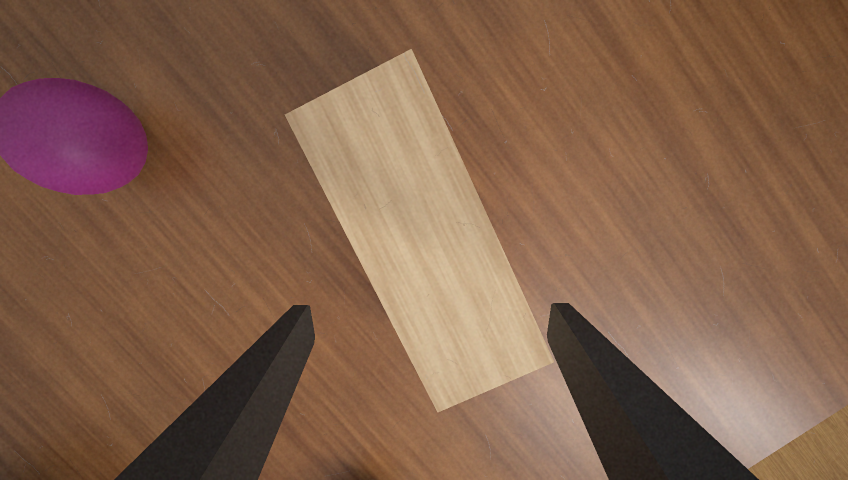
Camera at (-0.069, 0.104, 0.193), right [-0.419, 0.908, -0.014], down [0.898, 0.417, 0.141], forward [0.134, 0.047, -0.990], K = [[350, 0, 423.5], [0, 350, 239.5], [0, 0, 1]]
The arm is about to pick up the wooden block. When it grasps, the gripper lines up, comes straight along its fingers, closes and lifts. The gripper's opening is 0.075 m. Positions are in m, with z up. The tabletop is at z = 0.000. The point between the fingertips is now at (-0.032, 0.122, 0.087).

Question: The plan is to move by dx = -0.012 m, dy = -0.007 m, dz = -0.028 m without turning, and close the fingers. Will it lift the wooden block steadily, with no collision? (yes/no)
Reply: no

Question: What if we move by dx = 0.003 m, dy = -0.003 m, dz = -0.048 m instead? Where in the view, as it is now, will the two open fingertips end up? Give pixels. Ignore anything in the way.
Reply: (337, 285) and (503, 283)

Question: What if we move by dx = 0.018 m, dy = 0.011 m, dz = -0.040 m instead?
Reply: (348, 334) and (519, 332)

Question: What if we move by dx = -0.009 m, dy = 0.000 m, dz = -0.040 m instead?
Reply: (350, 269) and (526, 267)

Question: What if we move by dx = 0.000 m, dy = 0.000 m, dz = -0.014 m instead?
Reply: (325, 306) and (535, 305)
